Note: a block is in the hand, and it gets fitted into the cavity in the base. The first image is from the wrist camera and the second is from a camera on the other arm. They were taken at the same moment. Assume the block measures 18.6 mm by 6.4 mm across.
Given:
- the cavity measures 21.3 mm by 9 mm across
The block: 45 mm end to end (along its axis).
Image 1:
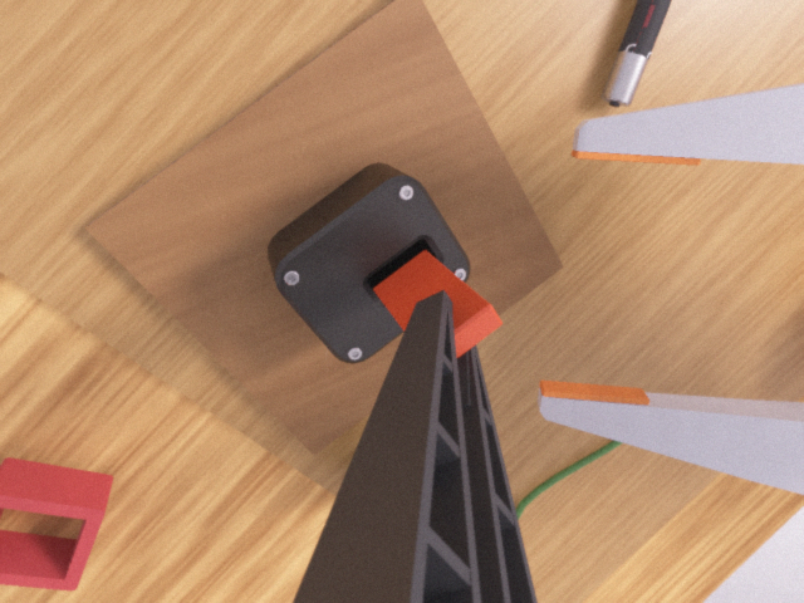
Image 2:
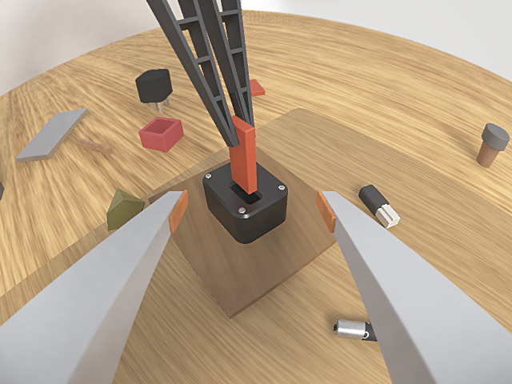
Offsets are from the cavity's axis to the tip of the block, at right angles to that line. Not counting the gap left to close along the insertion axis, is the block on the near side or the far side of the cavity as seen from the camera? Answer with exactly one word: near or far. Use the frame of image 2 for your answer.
far
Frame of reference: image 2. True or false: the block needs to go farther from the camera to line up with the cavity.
False
